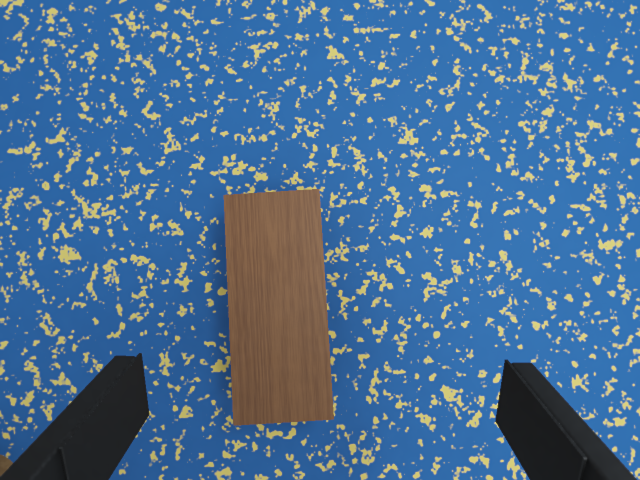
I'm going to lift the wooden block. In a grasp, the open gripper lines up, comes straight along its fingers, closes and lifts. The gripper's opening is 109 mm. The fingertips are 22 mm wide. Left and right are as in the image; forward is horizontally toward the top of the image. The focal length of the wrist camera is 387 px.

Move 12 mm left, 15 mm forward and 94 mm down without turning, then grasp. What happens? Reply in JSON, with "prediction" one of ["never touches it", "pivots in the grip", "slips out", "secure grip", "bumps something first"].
{"prediction": "secure grip"}

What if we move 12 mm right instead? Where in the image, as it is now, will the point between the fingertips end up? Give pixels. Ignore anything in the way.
(360, 387)

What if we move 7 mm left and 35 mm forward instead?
(298, 274)
